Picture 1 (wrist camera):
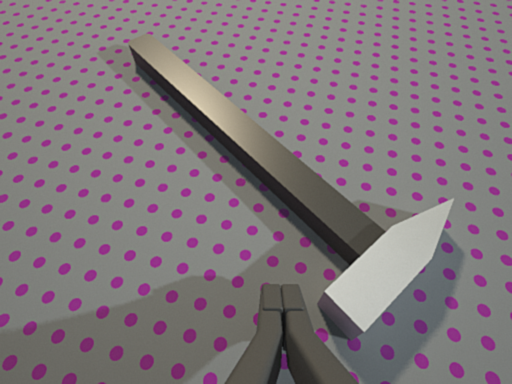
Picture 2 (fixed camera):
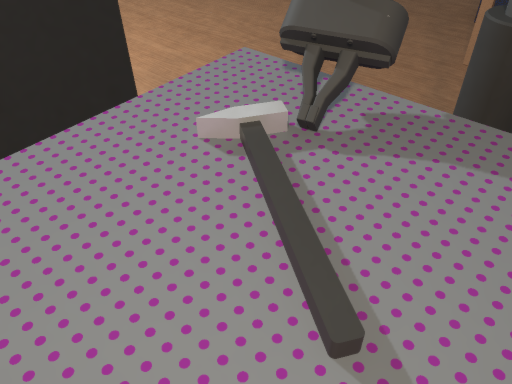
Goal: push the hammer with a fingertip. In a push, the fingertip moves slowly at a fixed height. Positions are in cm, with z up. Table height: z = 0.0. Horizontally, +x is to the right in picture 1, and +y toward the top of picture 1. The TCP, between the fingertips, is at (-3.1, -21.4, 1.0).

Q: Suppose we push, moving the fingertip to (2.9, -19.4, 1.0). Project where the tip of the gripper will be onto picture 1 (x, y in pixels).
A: (404, 262)

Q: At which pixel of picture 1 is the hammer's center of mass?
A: (355, 240)

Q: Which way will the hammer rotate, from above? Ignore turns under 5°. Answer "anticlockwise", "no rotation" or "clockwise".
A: anticlockwise
